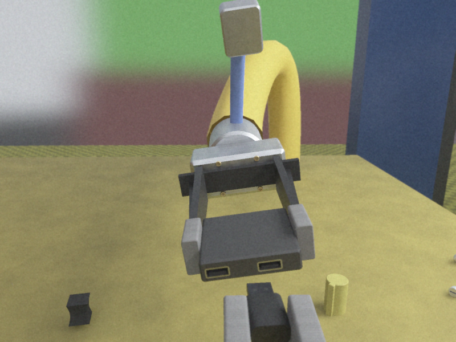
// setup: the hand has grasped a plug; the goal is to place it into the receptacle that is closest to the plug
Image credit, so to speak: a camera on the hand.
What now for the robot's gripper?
Tilt the plug's back end 4° to the left, pivoting on its tip. Turn it 8° anticlockwise, as seen from its back end. Shift the plug 7.7 mm to the right and 4.0 mm away from the viewer. Then push it straight in.
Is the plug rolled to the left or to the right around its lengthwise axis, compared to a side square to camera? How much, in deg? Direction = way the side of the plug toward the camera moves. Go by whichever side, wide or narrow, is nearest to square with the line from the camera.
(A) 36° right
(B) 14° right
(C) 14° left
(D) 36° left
B
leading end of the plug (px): (258, 286)
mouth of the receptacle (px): (269, 265)
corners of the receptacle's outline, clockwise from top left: (258, 263), (280, 260), (281, 267), (259, 270)
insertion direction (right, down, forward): [-0.02, -0.33, 0.94]
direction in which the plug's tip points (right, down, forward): [-0.08, -0.32, 0.94]
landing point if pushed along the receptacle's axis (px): (254, 261)
